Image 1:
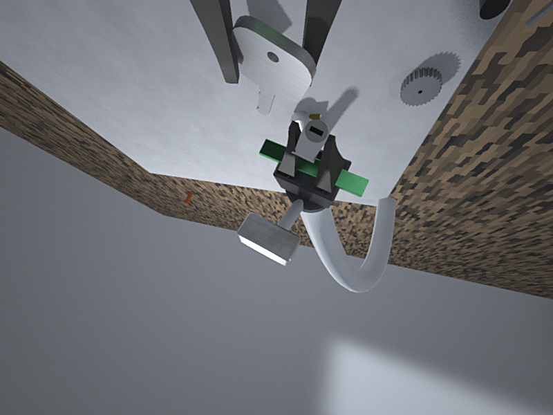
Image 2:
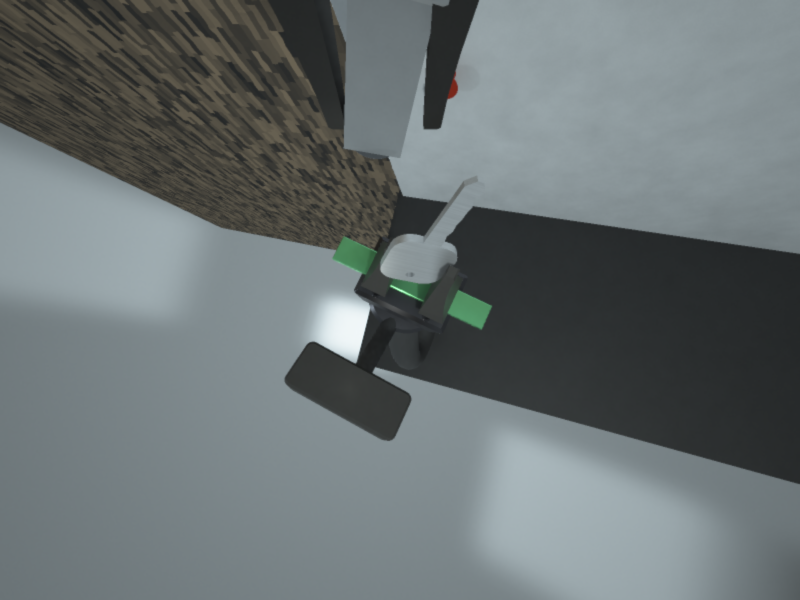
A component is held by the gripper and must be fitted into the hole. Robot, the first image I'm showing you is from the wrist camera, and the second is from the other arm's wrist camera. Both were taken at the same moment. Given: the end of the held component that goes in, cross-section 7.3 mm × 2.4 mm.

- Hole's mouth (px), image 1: [316, 131]
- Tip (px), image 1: [262, 111]
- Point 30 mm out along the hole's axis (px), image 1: [332, 102]
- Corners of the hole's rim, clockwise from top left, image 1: [311, 125], [323, 131], [321, 136], [308, 130]
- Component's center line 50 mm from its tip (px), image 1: [274, 57]
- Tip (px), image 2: [480, 179]
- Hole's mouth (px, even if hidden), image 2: [373, 139]
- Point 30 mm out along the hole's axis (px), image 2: [364, 210]
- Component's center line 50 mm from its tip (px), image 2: [412, 268]
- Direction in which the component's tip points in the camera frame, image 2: [0.35, -0.42, -0.84]
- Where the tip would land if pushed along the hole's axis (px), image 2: [485, 172]
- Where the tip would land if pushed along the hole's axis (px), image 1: [262, 114]
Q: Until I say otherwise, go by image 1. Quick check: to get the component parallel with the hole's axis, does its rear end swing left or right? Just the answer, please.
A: Left
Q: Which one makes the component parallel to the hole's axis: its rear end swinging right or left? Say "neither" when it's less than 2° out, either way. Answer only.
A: Left
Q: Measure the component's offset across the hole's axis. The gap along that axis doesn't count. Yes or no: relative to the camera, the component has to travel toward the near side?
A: Yes
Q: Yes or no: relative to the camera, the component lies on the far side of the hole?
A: Yes
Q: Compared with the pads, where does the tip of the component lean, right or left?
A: Left
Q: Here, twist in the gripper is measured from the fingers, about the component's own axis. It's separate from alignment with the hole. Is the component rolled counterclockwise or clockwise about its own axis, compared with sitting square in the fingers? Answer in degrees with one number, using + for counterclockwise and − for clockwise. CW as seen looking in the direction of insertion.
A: -23
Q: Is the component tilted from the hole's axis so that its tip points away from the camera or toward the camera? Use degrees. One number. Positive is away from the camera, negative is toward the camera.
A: 7
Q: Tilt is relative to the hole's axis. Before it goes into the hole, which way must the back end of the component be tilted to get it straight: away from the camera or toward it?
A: The back end must be tilted 7° away from the camera.
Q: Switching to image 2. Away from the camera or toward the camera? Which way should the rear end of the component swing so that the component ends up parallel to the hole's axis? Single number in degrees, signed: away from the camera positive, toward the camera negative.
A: 7
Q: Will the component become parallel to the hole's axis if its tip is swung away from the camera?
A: No
